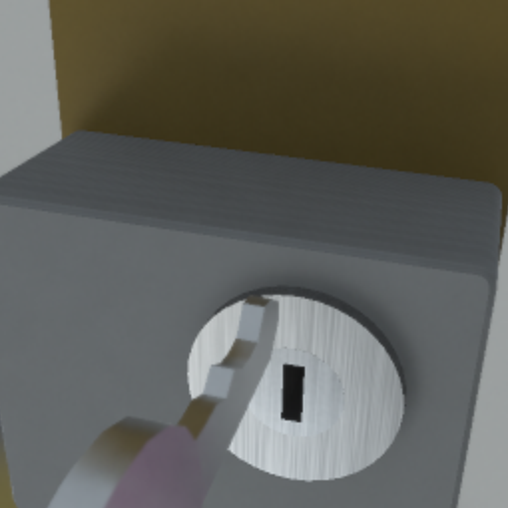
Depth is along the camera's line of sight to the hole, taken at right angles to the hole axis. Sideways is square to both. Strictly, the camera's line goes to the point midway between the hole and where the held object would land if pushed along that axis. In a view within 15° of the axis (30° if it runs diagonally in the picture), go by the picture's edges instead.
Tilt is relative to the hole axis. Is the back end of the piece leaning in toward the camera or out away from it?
away
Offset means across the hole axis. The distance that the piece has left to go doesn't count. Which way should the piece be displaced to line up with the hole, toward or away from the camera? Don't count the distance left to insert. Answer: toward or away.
away
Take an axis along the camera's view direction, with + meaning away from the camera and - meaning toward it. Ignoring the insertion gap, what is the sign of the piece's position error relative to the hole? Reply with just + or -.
-
